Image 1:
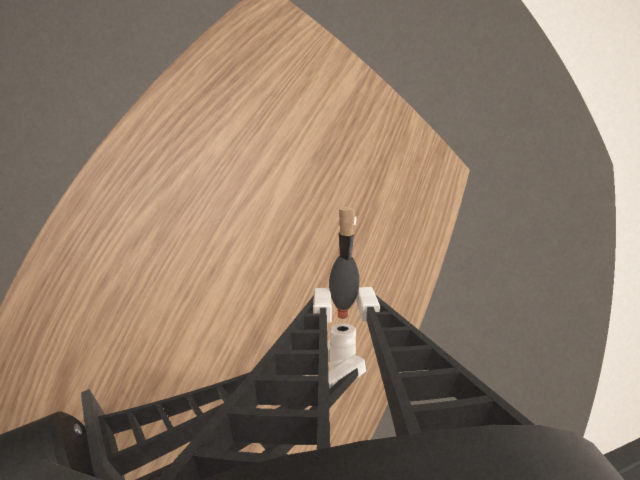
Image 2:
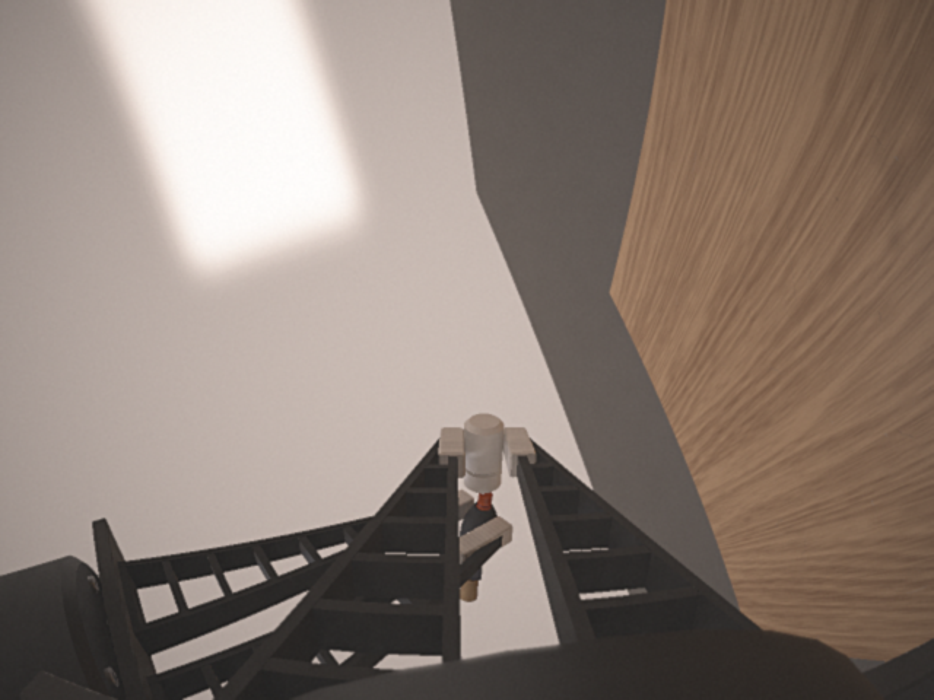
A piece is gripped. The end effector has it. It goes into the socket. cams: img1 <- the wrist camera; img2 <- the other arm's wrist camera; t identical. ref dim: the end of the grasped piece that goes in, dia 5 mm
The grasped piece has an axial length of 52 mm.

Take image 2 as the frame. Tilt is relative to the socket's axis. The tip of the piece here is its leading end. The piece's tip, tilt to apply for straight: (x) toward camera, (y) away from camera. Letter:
x

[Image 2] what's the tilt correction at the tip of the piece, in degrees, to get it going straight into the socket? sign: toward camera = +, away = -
+3°
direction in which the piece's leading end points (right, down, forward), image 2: [0.10, -0.94, -0.32]
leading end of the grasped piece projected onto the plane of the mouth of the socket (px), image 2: (486,480)

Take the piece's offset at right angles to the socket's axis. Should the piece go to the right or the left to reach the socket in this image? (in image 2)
The left
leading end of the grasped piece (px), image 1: (342,316)
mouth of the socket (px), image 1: (342,328)

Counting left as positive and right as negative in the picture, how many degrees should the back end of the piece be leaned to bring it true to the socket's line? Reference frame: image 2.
-6°

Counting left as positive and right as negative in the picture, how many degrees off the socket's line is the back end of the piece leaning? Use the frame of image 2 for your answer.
6°
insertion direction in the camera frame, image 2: [0.00, -0.93, -0.36]
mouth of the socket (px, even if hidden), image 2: (482,482)
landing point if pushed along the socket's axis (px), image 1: (342,327)
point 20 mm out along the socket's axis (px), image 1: (343,289)
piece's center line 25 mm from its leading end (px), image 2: (476,547)
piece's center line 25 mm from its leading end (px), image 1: (344,267)
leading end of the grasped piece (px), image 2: (485,493)

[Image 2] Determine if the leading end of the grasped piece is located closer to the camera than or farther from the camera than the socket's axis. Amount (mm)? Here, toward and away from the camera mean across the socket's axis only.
1.2 mm farther
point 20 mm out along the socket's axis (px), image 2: (480,526)
